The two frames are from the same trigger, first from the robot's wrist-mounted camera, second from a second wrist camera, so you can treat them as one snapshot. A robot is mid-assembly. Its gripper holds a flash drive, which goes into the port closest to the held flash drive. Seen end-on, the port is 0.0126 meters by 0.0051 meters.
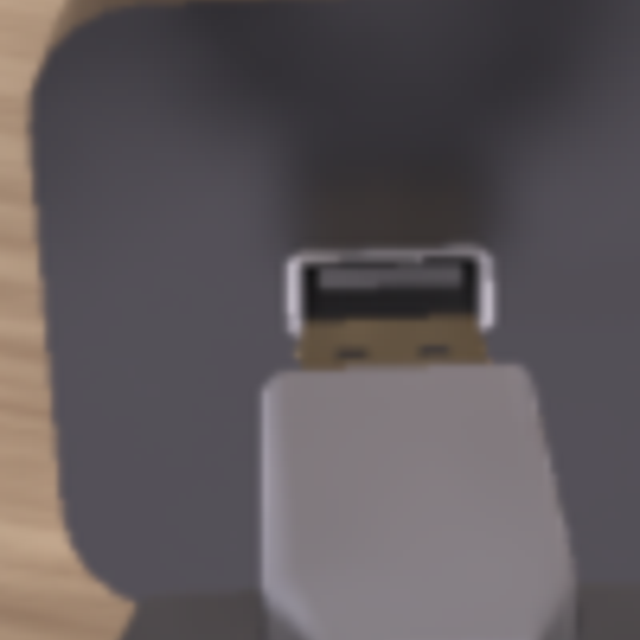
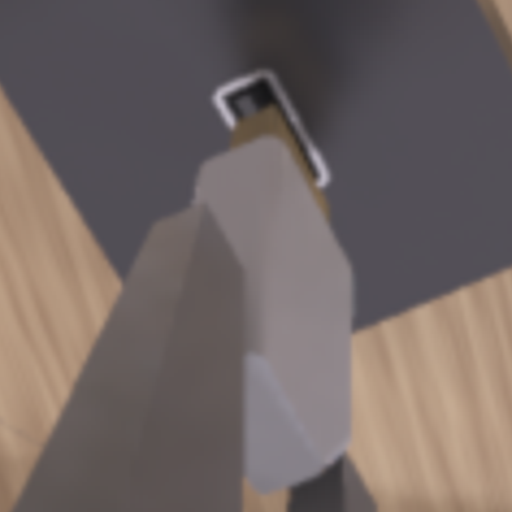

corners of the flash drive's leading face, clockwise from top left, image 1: [297, 321], [480, 314], [481, 377], [300, 384]
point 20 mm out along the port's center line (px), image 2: [266, 237]
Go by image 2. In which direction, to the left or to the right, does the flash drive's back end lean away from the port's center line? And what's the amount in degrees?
1° left
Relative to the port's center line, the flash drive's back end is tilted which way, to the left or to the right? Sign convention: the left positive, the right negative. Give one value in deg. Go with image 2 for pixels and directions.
+1
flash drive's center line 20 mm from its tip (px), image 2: [273, 265]
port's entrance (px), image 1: [389, 293]
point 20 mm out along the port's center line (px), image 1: [392, 415]
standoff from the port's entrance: 7.0 mm
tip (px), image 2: [282, 166]
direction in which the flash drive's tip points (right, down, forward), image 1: [-0.03, -0.34, 0.94]
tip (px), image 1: [390, 349]
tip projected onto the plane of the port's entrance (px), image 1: [389, 309]
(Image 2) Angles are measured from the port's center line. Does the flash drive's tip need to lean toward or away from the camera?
It needs to lean toward the camera.
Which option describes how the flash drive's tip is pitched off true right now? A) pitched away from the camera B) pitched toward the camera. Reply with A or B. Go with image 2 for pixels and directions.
A
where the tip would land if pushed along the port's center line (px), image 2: [283, 133]
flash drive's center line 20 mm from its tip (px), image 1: [404, 482]
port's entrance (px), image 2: [272, 137]
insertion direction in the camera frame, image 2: [0.00, -0.44, 0.90]
